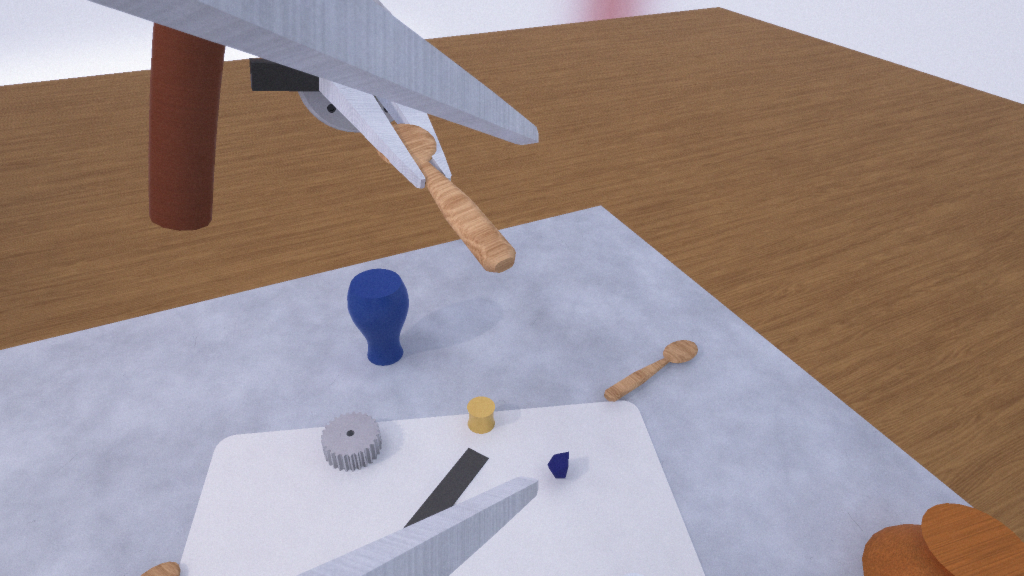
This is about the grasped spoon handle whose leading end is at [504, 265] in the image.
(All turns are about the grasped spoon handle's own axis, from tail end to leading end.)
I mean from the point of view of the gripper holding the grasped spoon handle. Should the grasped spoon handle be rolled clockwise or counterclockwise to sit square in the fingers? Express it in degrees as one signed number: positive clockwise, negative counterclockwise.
-20
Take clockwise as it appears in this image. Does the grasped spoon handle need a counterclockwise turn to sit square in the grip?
no
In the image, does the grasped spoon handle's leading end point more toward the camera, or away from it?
toward
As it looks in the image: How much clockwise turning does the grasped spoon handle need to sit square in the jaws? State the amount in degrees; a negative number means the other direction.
20
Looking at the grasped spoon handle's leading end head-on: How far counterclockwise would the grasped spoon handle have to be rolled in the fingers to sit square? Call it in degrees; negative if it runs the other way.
-20
